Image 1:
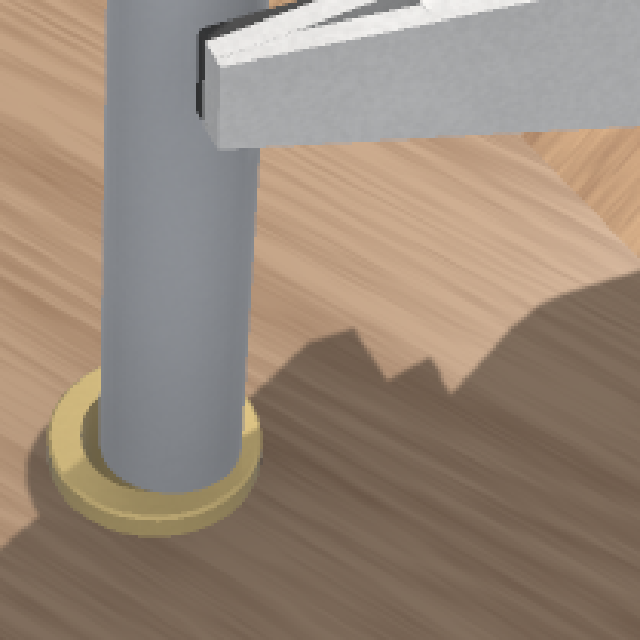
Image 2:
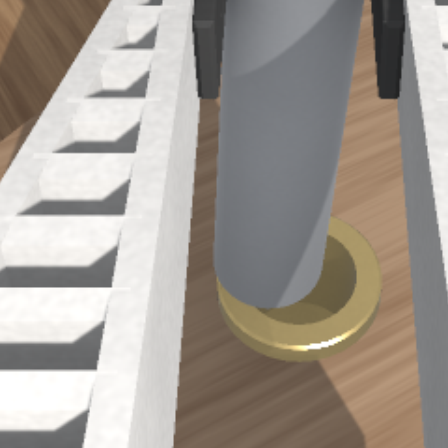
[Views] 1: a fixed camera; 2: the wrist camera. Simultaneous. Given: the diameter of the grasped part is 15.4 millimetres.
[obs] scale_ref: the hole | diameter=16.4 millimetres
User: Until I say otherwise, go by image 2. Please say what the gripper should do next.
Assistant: Swing the grasped part's upper end 4.2° to the left and 2.9° away from the viewer, pivoting on its tip. Shift the grasped part 4.4 mm to the right. Then push it straight in.
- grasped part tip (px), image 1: (170, 442)
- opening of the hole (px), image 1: (154, 434)
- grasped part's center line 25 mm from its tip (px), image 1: (177, 268)
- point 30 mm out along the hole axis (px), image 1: (156, 243)
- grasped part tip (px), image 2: (268, 259)
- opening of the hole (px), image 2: (299, 274)
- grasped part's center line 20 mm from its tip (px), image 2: (276, 171)
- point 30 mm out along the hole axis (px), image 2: (299, 130)
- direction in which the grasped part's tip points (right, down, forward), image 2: [-0.07, 0.74, 0.66]
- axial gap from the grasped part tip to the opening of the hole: 3.4 mm
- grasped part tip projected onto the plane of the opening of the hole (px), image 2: (268, 274)
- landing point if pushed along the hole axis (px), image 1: (170, 462)

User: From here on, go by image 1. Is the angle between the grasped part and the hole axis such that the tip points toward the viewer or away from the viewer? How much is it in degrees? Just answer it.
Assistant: 5.1° toward
